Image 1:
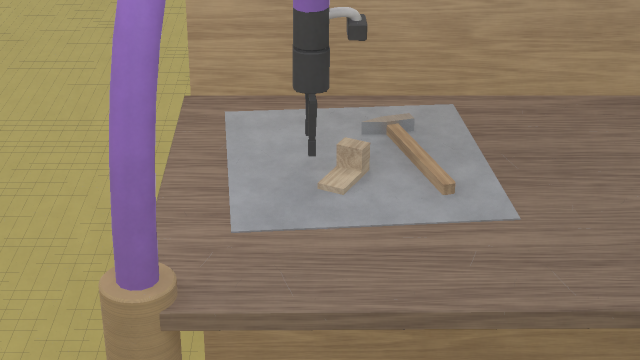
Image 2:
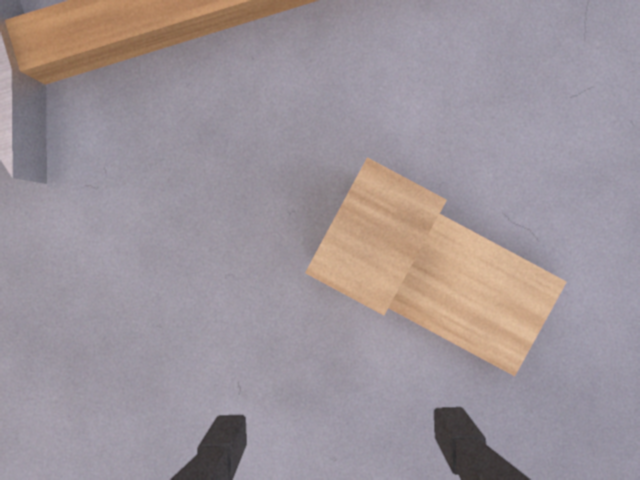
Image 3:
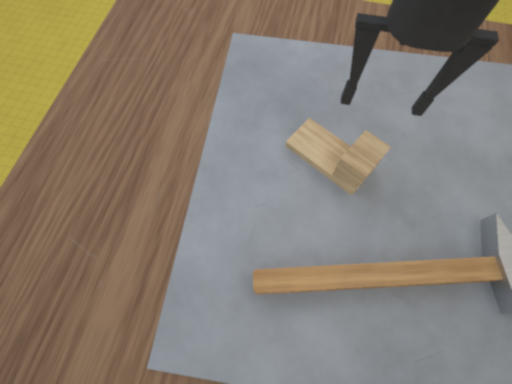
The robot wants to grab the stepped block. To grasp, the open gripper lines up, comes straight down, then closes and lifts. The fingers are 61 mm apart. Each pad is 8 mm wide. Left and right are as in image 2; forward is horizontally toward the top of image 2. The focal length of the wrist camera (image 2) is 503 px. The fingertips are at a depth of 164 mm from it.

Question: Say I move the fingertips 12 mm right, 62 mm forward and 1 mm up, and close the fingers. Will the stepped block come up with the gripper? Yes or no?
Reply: Yes
